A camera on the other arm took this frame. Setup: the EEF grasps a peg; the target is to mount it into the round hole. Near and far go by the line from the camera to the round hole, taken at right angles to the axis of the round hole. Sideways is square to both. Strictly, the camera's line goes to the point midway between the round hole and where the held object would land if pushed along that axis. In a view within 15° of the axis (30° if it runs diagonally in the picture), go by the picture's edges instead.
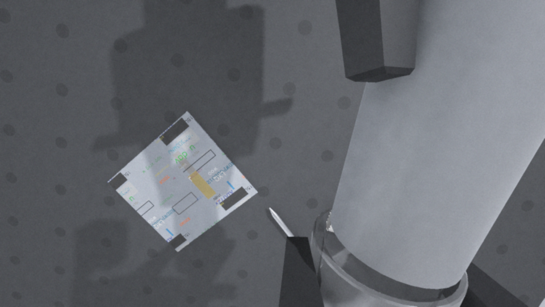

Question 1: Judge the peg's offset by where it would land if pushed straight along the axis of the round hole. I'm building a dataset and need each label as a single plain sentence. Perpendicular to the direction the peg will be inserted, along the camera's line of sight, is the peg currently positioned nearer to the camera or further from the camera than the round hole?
It is positioned nearer to the camera.
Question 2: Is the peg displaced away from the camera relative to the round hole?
No
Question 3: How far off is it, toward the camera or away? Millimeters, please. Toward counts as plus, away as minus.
+2 mm
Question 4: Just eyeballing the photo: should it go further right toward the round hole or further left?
It should go further left.
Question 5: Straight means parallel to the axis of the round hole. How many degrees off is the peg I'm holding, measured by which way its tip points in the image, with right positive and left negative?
-4°
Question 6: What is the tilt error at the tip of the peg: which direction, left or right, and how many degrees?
Left, 4°
